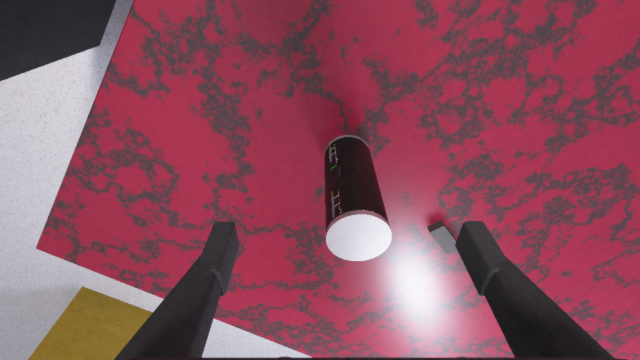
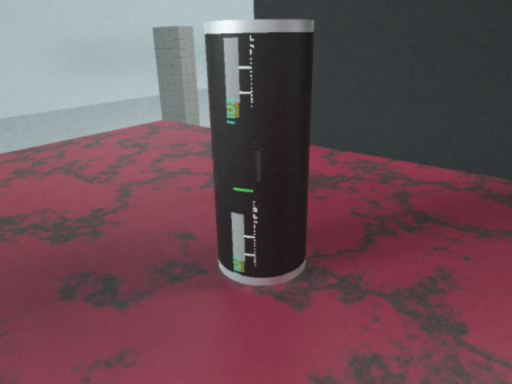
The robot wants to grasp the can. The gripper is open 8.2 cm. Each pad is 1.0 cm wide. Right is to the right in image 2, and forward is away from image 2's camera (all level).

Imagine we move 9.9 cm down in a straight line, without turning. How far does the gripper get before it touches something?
All the way
